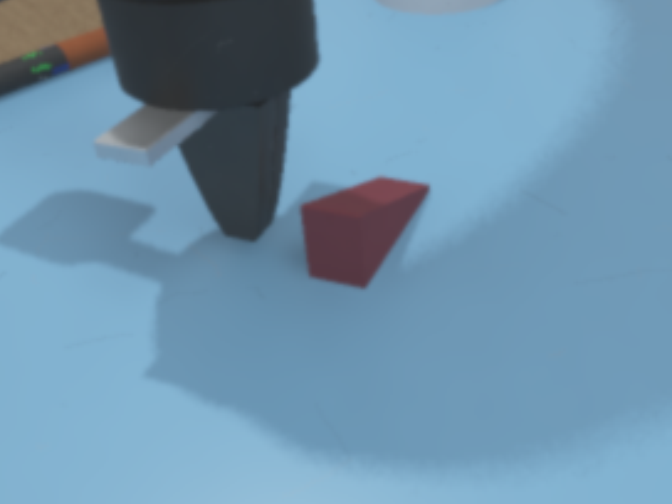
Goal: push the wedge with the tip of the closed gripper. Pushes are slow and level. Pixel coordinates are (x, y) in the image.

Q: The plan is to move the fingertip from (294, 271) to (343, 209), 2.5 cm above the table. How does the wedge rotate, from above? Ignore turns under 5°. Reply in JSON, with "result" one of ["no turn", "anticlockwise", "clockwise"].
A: {"result": "no turn"}
